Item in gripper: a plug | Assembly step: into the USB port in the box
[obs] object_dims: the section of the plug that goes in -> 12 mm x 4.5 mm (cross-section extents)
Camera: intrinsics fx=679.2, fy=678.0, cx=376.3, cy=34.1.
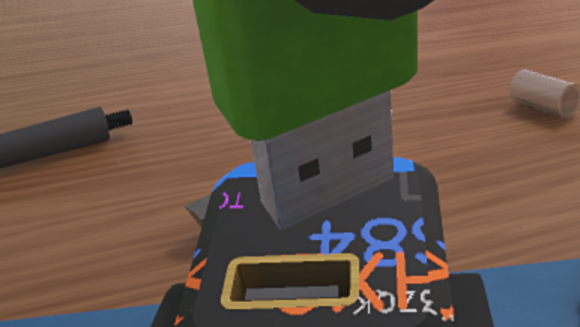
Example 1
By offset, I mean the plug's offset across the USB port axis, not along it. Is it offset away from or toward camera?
Toward
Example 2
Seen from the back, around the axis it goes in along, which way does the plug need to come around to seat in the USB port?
Clockwise
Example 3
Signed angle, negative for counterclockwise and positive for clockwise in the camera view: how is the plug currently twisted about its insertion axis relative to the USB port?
-31.1°
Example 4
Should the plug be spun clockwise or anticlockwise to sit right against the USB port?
clockwise
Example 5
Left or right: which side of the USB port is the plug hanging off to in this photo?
right
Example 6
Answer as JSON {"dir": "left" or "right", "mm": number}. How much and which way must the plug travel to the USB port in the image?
{"dir": "left", "mm": 5}
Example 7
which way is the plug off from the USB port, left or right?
right
